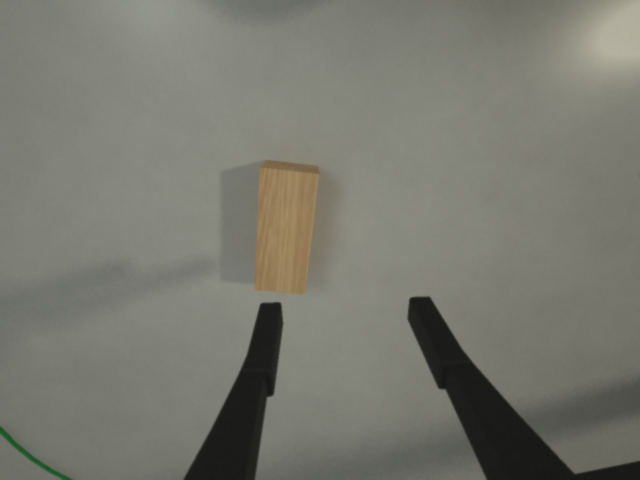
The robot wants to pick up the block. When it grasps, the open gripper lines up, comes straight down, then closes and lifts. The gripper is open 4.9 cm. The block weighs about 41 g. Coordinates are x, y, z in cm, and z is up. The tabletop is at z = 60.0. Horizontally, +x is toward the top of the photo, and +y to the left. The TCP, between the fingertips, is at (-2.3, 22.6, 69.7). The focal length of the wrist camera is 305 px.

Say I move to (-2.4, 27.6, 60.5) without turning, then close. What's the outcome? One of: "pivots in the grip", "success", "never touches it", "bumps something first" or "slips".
bumps something first

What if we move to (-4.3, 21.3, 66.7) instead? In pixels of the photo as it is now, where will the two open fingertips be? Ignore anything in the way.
(315, 308) and (412, 305)

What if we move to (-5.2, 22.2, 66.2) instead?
(298, 316) and (389, 312)
